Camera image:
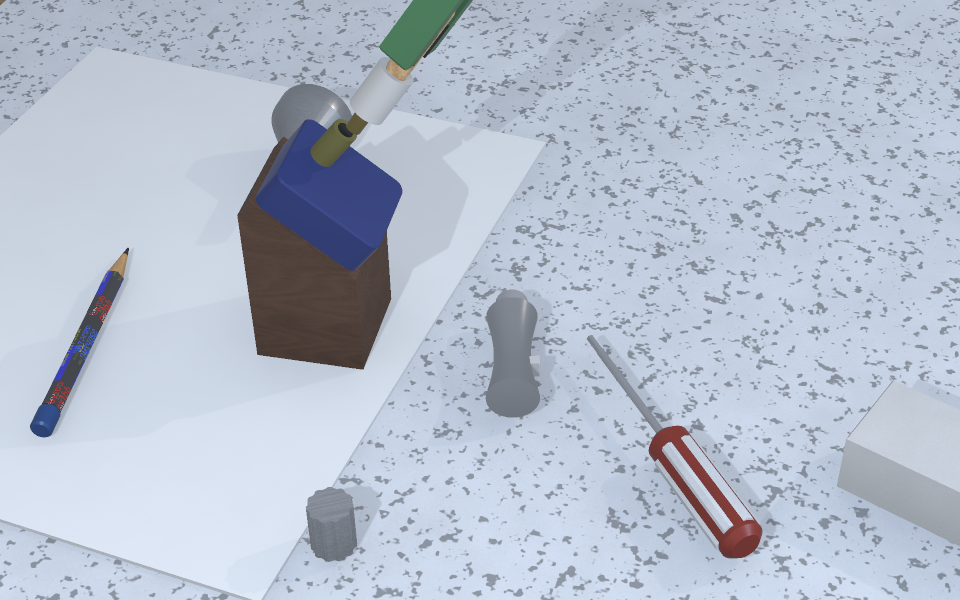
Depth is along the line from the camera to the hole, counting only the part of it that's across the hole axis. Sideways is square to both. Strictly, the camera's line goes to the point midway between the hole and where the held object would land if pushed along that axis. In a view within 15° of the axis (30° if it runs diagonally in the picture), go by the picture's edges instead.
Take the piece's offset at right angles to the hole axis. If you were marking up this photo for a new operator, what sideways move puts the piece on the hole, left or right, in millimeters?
Left, 1.9 mm

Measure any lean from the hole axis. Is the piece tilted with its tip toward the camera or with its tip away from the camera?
It's tilted 9° with its tip toward the camera.
